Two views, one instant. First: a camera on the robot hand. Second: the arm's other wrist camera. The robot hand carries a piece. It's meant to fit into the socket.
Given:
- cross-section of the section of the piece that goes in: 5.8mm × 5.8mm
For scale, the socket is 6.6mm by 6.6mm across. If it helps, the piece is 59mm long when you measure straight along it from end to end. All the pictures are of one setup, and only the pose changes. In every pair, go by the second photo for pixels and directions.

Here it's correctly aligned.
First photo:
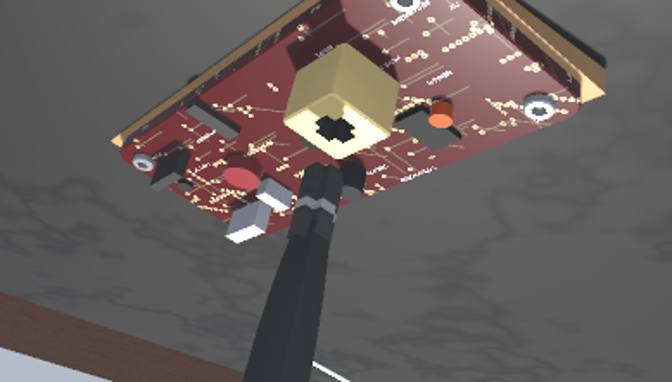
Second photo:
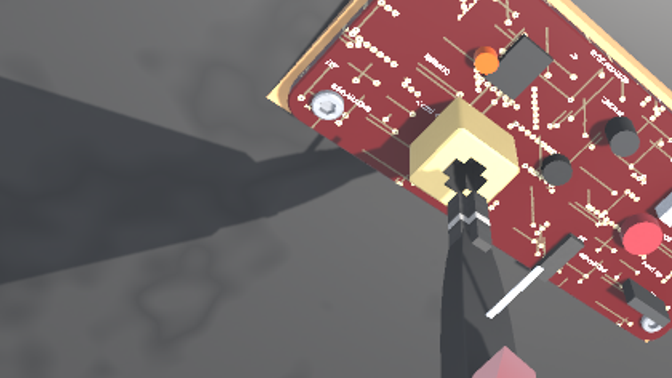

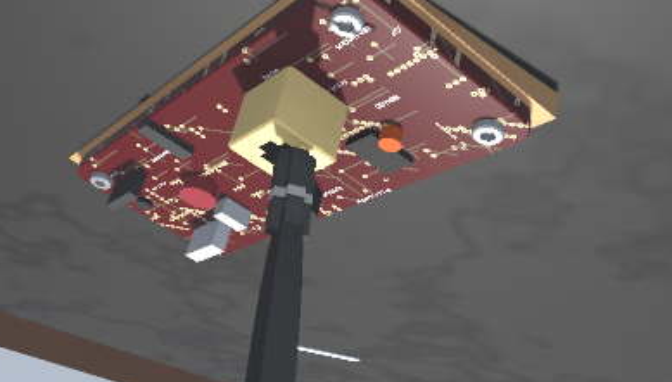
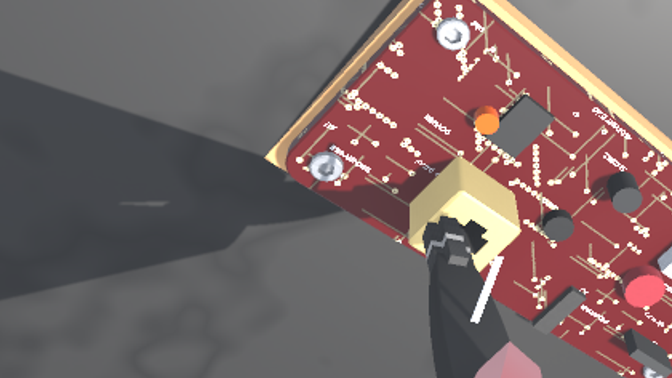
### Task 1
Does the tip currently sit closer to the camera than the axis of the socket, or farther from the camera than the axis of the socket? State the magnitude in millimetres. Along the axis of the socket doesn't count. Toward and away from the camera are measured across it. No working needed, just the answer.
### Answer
closer, 3.0 mm
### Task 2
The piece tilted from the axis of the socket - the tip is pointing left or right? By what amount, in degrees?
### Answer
left, 6°
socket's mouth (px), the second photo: [465, 238]
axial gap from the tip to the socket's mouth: 2.0 mm

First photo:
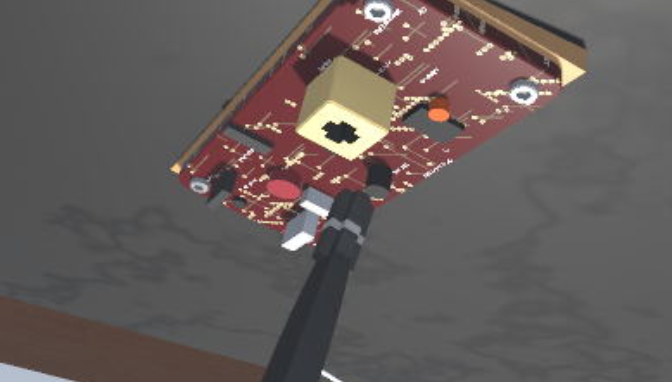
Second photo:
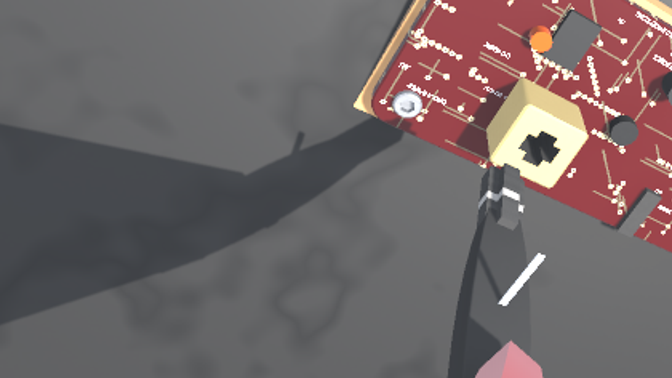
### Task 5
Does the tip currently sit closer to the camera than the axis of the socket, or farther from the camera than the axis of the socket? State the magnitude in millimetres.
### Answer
closer, 6.7 mm
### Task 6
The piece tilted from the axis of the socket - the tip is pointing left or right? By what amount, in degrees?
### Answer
right, 8°
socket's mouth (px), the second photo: [539, 148]
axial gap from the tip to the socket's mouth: 17.6 mm
